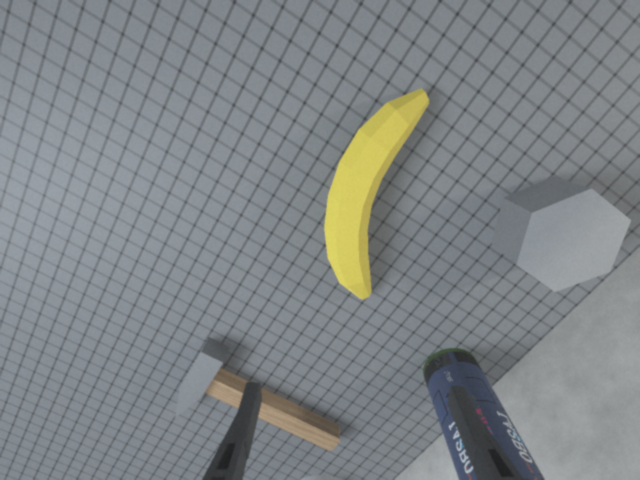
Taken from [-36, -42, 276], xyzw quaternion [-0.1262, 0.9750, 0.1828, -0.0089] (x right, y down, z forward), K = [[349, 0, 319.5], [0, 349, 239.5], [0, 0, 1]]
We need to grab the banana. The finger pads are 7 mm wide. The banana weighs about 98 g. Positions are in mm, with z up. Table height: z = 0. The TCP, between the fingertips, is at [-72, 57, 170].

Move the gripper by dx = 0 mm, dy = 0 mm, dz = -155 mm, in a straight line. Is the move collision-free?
Yes

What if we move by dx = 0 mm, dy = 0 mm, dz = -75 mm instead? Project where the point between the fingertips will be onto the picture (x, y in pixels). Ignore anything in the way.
[346, 296]

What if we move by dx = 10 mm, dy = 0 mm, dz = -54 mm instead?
[329, 311]

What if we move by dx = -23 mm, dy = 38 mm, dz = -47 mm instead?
[369, 388]

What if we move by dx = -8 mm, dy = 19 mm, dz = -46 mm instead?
[353, 356]

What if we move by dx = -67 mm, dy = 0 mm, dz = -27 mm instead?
[486, 380]

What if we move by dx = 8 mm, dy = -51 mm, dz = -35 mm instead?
[364, 238]

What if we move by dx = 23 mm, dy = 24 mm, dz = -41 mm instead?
[294, 356]

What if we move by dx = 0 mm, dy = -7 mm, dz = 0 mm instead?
[359, 379]
